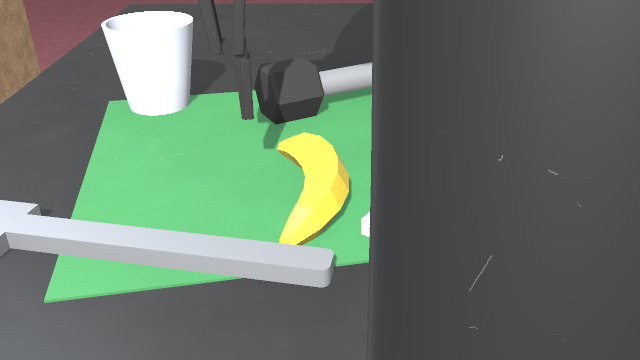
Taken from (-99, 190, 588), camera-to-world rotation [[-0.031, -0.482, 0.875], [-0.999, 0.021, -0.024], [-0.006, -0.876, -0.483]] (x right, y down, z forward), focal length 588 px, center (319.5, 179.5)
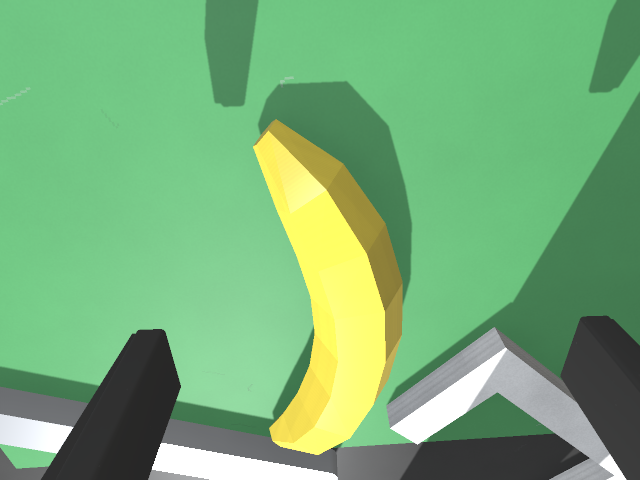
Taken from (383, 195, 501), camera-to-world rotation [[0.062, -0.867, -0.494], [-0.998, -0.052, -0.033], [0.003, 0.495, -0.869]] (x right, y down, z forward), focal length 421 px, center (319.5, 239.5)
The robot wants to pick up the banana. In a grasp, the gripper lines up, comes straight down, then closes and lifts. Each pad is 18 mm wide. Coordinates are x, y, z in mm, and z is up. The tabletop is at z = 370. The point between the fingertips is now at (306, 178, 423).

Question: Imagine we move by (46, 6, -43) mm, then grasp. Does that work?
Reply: No.

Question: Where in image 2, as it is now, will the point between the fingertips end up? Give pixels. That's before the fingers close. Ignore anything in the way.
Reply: (352, 124)

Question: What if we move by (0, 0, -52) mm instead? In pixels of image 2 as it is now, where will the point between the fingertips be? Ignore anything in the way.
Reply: (354, 247)

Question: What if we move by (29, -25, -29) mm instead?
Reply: (461, 206)

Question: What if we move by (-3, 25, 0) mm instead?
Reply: (269, 357)

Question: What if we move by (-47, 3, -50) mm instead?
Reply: (334, 346)

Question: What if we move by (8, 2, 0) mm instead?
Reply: (367, 327)

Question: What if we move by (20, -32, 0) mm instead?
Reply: (519, 295)

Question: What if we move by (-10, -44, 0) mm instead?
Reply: (529, 387)
